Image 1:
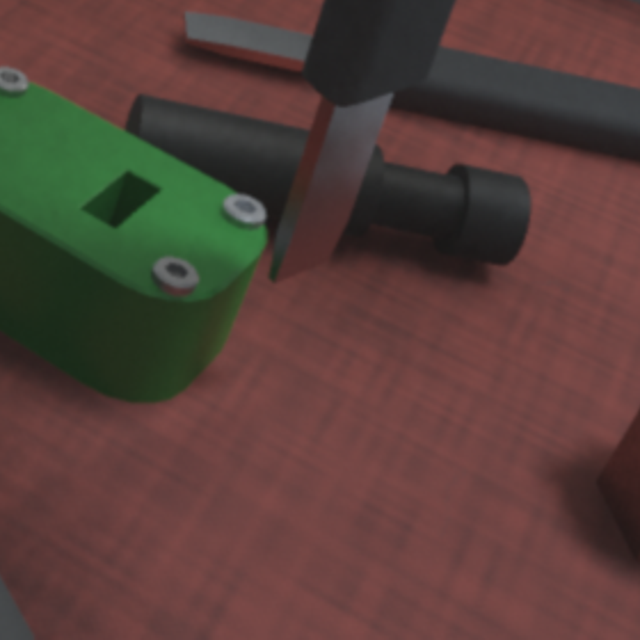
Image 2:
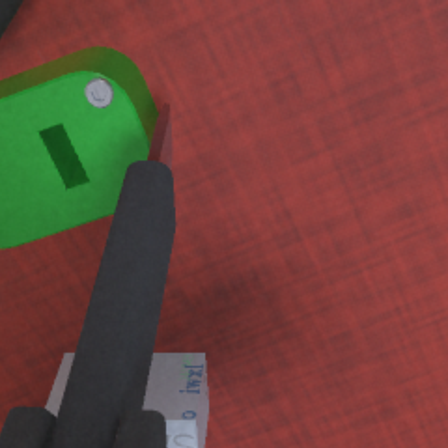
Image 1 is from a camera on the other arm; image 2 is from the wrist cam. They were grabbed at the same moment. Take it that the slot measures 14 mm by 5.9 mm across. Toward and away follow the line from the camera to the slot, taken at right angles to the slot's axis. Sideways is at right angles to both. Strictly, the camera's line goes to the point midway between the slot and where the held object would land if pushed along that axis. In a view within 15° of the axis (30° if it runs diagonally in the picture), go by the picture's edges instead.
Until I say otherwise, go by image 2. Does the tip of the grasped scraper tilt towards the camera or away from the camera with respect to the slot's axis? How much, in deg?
5° towards

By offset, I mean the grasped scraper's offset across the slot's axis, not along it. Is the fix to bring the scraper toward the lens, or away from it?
Away from the lens, 19 mm.

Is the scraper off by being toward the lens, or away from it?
Toward the lens, 19 mm.

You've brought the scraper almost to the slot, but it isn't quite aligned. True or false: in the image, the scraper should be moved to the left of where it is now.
True

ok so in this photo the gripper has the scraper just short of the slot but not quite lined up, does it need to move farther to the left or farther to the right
farther to the left

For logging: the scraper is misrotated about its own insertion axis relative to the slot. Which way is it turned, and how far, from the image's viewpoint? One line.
clockwise 20 degrees

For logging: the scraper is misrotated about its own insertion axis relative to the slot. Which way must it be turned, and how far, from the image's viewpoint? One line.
counterclockwise 20 degrees

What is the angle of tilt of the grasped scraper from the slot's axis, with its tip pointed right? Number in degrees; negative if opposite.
-2

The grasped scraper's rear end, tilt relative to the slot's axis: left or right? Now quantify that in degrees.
2° right

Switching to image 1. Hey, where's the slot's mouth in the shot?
[121, 197]

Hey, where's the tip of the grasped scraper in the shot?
[297, 270]

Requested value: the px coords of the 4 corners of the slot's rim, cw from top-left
[79, 207], [127, 169], [162, 188], [115, 228]

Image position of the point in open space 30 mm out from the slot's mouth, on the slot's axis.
[179, 23]

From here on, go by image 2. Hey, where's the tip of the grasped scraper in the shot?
[168, 125]

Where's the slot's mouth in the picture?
[64, 157]

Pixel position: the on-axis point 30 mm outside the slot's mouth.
[35, 212]

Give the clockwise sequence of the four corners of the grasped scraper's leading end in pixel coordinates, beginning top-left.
[164, 103], [170, 103], [172, 147], [167, 147]

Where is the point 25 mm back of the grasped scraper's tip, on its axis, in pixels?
[156, 180]

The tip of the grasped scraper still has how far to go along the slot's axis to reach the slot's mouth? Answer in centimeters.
0.4 cm

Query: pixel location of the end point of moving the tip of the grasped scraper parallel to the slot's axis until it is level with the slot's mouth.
[170, 119]

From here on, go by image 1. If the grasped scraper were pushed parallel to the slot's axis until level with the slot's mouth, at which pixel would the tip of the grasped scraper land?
[288, 292]

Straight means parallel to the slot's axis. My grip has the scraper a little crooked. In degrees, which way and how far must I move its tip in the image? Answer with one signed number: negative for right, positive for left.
3°

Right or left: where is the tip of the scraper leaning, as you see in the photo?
right

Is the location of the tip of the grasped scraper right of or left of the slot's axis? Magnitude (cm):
2.5 cm right

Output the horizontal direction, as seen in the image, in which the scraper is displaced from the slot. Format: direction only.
right
